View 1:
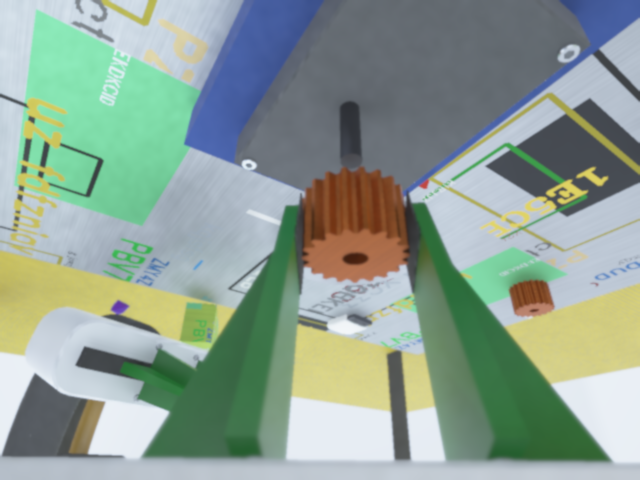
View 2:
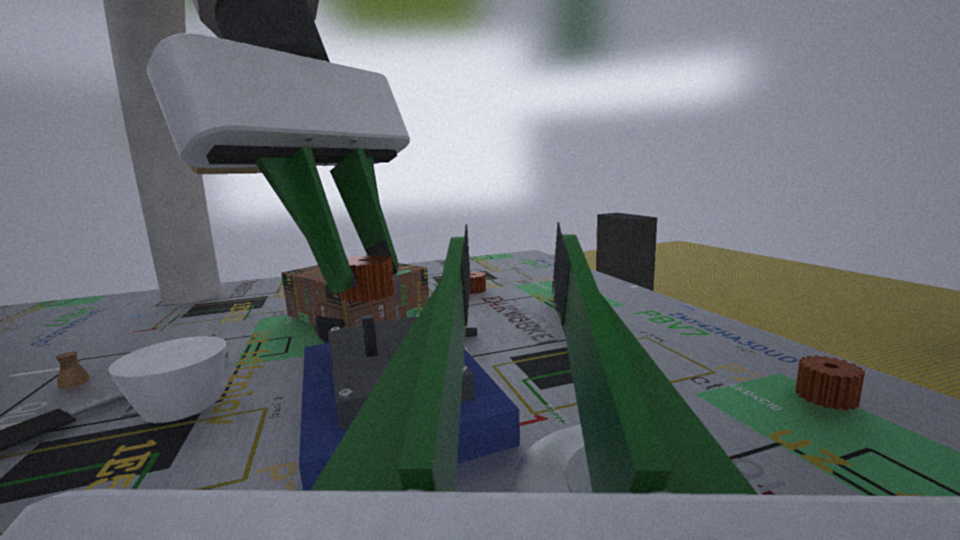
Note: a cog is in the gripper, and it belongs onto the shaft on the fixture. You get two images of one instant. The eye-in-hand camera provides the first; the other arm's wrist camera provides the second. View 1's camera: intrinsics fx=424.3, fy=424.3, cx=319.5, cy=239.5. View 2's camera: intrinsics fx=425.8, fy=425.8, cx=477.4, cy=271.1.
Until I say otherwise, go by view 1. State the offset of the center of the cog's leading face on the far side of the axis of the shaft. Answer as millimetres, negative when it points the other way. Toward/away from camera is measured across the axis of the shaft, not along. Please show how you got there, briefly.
View 1: leading end at (352,199), shaft at (351,161)
View 2: leading end at (367,294), shaft at (367,316)
Let g be the gap along the axis, d the offset away from view 1's camera, and s the offset to the right in view 1
s ≈ 0.0 mm
In view 1 it looks 13.2 mm out along the axis: 0.74 g + 0.67 d = 13.2
In view 2 it looks 14.4 mm out along the axis: 0.95 g - 0.23 d + 0.2 s = 14.4
Solving: g = 15.7 mm, d = 2.3 mm
Final answer: +2.3
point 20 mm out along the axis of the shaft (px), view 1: (352,205)
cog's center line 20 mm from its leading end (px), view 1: (355,249)
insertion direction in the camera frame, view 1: [0.01, -0.85, 0.53]
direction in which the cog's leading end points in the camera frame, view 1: [0.00, -0.85, 0.52]
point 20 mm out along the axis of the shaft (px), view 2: (364,288)
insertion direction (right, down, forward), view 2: [0.04, 0.97, 0.23]
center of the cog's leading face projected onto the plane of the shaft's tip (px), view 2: (370,317)
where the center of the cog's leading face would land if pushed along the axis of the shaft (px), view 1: (351,165)
